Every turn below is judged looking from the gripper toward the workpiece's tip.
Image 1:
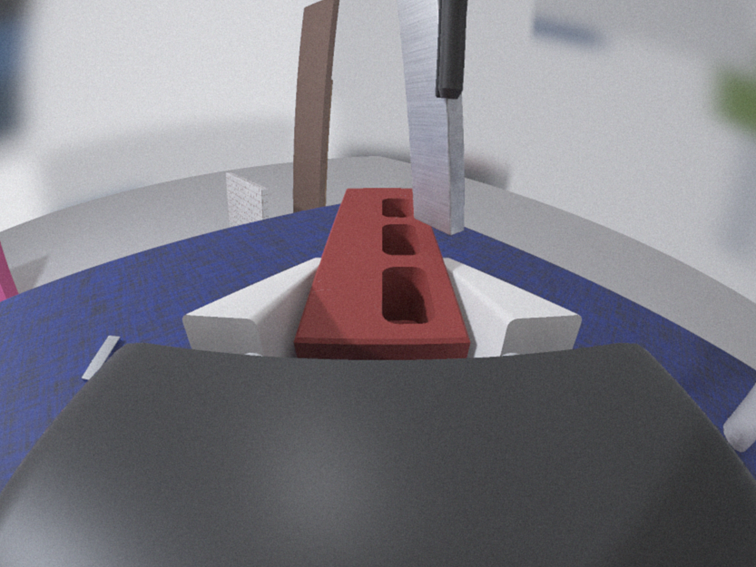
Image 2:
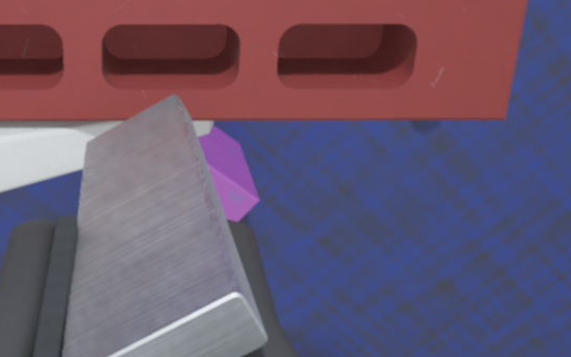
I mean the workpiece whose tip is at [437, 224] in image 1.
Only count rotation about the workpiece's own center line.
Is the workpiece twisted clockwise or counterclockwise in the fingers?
counterclockwise

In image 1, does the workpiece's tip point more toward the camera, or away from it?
away
